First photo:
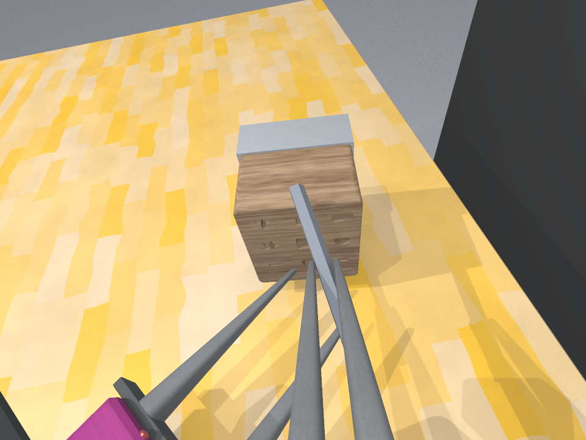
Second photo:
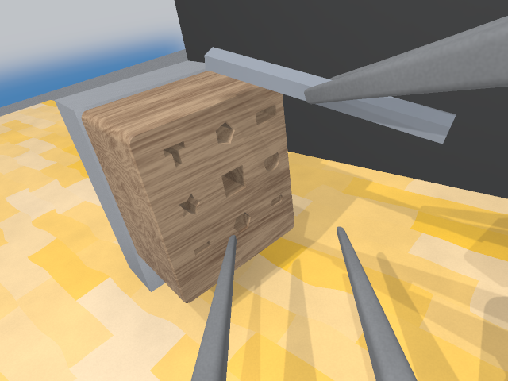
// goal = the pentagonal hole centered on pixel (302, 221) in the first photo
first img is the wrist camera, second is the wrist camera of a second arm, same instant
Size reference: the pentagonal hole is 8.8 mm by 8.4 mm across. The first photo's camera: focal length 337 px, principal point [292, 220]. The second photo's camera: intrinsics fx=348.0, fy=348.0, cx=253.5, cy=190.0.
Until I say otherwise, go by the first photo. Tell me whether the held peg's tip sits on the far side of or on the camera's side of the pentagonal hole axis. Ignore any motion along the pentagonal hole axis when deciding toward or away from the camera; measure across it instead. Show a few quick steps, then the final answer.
The first photo: tip at [296, 188], pentagonal hole at [302, 221]
The second photo: tip at [211, 59], pentagonal hole at [225, 134]
Let g be the gap along the axis, d the offset away from the first photo's camera, and s the offset to the right in the first photo
s ≈ -2.8 mm
In the first photo it looks -17.2 mm out along the axis: 0.78 g + 0.62 d + 0.01 s = -17.2
In the second photo it looks -23.3 mm across the axis (down is positive): 0.85 d - 0.53 s = -23.3
Solving: g = 1.2 mm, d = -29.2 mm
Answer: Camera's side
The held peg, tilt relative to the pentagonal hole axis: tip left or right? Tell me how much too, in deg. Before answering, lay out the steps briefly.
Tip at [296, 188]
50 mm back along its center line: [328, 278]
If it were straight, that would be at [299, 273]
The difference has a component of 29.4 px right
At about 2.29 px/mm, that's 29.4 / 2.29 = 12.8 mm
Its rear end leans asin(12.8 / 50) = 15° that way, so its tip points left
Answer: Left, 15°
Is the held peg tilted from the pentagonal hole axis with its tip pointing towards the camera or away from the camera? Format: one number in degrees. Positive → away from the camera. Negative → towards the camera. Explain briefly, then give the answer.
If it were straight, the held peg would be seen about 46° from end-on
It's seen about 59° from end-on
Its rear end leans 59 - 46 = 13° away from the camera, so its tip points towards the camera
Answer: -13
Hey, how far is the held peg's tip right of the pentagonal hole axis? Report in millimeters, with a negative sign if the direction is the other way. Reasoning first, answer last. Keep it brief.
Tip at [296, 188], pentagonal hole at [302, 221]
Gap along the axis ≈ 1.4 mm
Pushed straight in, it lands at [296, 186]
Its miss has a component of 5.1 px left
Scale that way ≈ 1.81 px/mm
Offset = 5.1 / 1.81 = 2.8 mm
Answer: -2.8
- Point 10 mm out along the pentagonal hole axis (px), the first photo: [303, 235]
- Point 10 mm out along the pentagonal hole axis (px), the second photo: [240, 139]
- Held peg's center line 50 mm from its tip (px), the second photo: [341, 98]
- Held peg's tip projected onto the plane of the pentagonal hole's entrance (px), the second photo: [208, 59]
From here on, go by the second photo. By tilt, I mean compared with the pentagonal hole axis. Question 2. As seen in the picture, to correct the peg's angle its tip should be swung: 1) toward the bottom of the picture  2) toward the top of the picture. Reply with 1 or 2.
1
